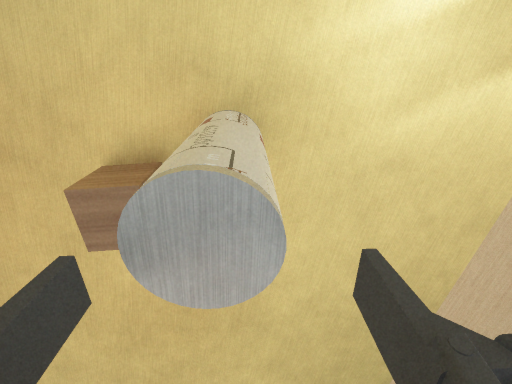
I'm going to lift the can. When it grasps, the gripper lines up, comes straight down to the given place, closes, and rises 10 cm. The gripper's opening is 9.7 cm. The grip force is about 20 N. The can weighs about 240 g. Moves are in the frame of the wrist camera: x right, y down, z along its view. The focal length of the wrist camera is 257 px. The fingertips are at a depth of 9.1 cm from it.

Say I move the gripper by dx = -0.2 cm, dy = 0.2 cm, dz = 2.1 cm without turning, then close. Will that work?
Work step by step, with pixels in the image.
Open fingertips: (111, 269) and (333, 263)
Their height above the table: 11.2 cm
Way in: clear.
The fingers overlap it by 2.2 cm from their tips.
They meet a corner or a slope.
That's too steep for friction to hold.
Answer: No
